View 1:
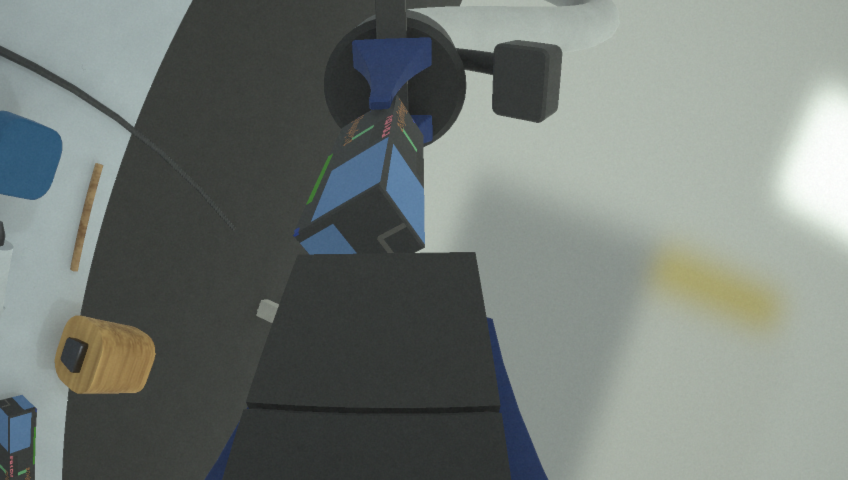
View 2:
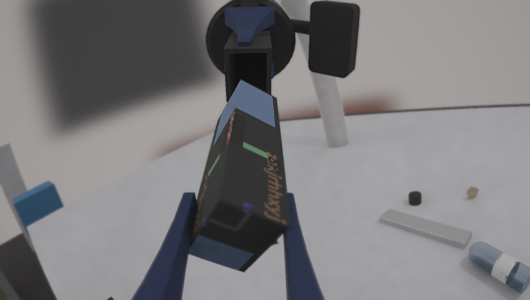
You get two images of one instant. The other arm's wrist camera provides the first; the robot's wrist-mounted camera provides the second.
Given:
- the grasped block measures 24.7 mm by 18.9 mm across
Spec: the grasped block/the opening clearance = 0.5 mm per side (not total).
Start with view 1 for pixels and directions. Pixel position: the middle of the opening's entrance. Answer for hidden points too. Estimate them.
(389, 307)

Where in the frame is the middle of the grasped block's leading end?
(357, 242)

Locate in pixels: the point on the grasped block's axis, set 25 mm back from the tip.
(368, 193)

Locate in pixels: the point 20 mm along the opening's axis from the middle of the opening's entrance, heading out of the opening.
(394, 248)

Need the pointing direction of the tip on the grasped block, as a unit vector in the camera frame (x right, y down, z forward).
[0.01, 0.54, -0.84]

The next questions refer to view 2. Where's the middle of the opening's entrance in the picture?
(248, 76)

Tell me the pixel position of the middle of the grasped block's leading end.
(246, 108)

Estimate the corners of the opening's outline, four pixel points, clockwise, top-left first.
(228, 53), (266, 53), (266, 97), (230, 98)

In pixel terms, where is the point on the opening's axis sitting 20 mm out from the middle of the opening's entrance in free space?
(246, 90)

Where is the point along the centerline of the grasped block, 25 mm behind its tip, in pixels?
(243, 135)

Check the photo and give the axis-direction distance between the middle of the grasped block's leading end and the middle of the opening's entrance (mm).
22.8

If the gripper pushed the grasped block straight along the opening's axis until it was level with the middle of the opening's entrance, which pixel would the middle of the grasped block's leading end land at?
(248, 91)

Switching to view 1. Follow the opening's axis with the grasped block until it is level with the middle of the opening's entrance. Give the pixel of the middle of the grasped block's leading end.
(344, 307)

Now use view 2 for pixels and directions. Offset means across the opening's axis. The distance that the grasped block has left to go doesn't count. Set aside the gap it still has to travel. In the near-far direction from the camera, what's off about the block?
It's too far from the camera.

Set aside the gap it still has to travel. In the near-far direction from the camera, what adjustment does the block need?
Move it nearer the camera.

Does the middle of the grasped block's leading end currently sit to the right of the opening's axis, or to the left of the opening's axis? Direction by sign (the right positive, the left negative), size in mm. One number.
1.1

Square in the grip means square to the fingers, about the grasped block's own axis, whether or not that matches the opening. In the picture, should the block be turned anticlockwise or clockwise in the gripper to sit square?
anticlockwise

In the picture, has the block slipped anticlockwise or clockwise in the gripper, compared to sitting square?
clockwise

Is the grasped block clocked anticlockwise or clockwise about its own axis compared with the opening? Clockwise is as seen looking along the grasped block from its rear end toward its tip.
clockwise

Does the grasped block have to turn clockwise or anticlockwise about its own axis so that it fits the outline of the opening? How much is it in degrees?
30 deg anticlockwise
